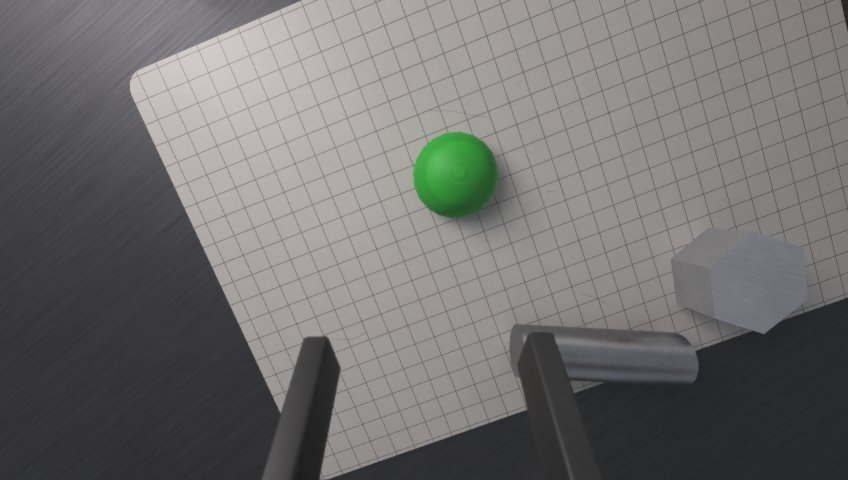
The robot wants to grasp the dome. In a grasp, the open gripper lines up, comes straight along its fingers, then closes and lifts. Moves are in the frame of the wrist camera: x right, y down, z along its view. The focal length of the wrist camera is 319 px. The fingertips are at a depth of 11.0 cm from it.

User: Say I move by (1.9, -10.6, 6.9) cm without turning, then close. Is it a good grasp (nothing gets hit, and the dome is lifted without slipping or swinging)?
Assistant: No

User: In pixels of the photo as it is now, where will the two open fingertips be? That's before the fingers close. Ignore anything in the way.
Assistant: (403, 120) and (517, 117)

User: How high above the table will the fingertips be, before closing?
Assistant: 4.1 cm

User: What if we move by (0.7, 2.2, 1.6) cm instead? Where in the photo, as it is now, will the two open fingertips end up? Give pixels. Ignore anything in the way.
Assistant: (364, 393) and (525, 390)

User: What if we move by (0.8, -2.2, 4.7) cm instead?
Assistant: (379, 272) and (508, 270)
